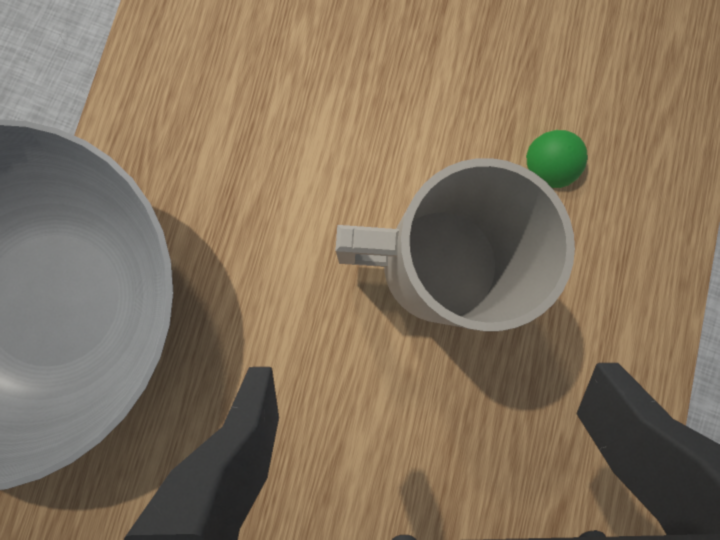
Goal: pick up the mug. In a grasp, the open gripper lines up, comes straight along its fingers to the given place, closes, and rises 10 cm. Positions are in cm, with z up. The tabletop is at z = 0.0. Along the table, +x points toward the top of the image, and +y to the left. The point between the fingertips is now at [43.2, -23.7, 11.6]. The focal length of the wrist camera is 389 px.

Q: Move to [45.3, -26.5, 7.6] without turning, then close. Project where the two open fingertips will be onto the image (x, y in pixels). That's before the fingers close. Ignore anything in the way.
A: [359, 323] and [590, 321]

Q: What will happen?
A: It slips out as the fingers close.

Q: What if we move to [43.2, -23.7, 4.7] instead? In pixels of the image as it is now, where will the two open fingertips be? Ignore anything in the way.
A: [302, 363] and [503, 361]

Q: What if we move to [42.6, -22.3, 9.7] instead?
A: [247, 401] and [518, 397]
